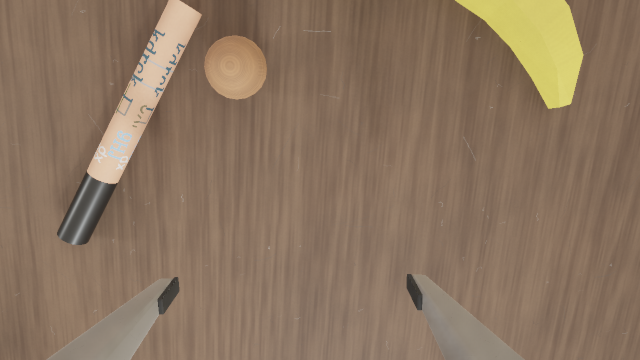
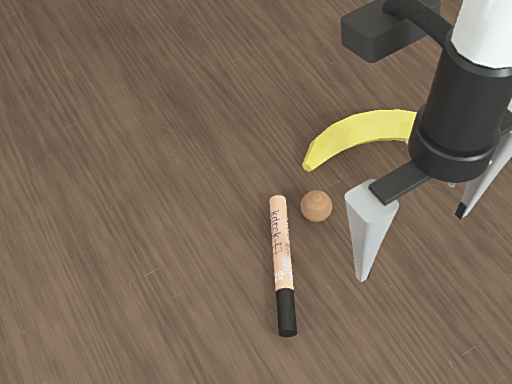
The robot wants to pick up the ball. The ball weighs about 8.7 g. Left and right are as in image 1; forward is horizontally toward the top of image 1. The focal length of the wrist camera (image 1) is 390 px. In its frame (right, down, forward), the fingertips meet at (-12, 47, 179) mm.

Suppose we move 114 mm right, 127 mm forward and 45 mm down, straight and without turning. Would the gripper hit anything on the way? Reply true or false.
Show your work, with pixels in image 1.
Path of the gripper's tip: (293, 282) to (518, 8)
Height above the table: 51 mm to 6 mm
After 123 mm, a finger hits the banana at (561, 78).
Answer: true

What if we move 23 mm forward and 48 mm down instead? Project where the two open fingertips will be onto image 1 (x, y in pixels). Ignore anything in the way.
(204, 205) and (388, 203)

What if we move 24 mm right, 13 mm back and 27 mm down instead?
(244, 282) and (438, 279)
